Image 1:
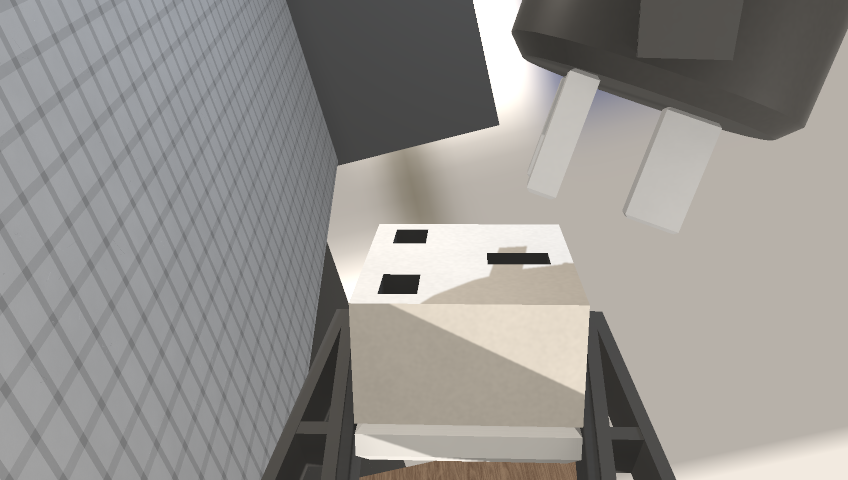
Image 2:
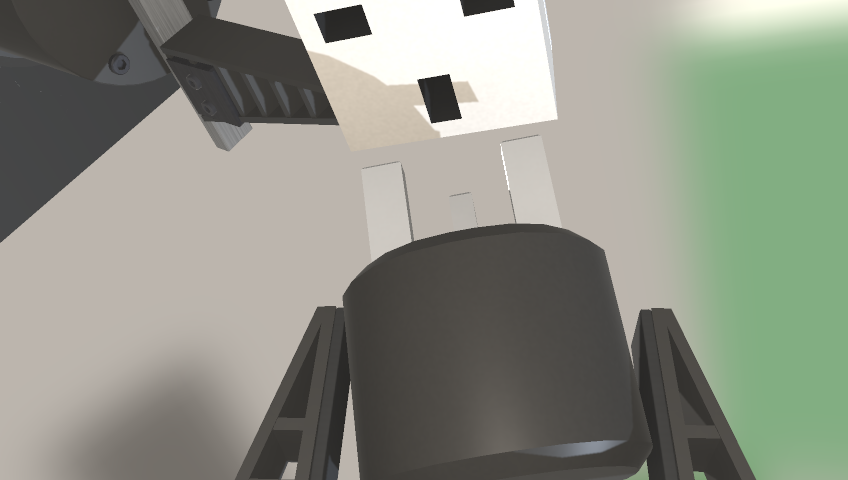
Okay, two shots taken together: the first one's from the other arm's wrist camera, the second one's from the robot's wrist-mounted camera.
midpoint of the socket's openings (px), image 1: (468, 258)
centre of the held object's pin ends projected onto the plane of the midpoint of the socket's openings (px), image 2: (458, 151)
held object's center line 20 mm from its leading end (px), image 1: (651, 76)
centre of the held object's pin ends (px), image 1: (599, 207)
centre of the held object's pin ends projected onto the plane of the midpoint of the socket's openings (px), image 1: (596, 257)
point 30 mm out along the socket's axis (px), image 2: (416, 199)

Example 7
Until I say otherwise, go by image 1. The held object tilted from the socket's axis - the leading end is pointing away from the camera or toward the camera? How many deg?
toward, 8 deg

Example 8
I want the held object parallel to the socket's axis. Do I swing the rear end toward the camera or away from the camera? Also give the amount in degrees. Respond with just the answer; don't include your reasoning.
toward, 8 deg
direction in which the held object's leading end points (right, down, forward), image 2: [-0.13, -0.91, 0.40]
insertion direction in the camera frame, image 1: [0.01, 0.95, 0.30]
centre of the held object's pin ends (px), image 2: (457, 183)
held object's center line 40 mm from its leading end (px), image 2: (498, 420)

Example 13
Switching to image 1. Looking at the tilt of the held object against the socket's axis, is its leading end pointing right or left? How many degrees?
left, 19 deg

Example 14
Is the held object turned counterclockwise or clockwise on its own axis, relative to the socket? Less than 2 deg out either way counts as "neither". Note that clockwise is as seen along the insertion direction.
clockwise

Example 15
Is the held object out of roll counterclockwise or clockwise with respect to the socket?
clockwise

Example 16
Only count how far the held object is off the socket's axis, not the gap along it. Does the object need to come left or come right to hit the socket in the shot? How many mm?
Left, 19.2 mm
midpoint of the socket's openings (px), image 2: (428, 62)
